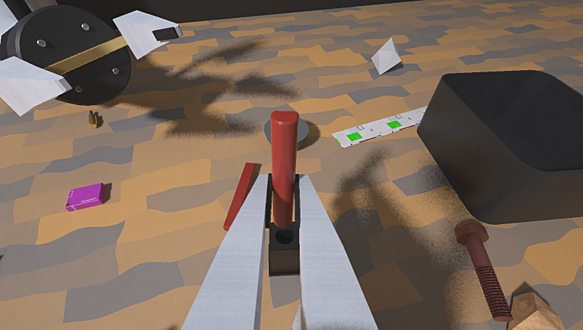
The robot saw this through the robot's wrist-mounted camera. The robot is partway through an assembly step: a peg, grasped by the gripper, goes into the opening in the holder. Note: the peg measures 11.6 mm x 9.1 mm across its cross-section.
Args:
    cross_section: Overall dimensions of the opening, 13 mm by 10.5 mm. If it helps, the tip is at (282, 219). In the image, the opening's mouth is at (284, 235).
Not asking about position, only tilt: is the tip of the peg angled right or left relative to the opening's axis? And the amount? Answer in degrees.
left, 1°
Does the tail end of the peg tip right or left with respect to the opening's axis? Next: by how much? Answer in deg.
right, 1°
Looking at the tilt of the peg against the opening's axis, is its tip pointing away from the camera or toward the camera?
toward
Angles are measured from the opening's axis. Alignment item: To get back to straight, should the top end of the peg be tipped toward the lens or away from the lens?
The top end should be tipped 2° toward the lens.
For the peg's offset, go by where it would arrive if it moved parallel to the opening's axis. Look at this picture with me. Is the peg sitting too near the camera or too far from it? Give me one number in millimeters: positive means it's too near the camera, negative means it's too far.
+5.4 mm
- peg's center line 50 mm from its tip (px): (283, 160)
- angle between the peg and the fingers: 90°
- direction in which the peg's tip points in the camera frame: [-0.03, 0.71, 0.71]
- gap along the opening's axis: 29.1 mm
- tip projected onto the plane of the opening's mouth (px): (282, 242)
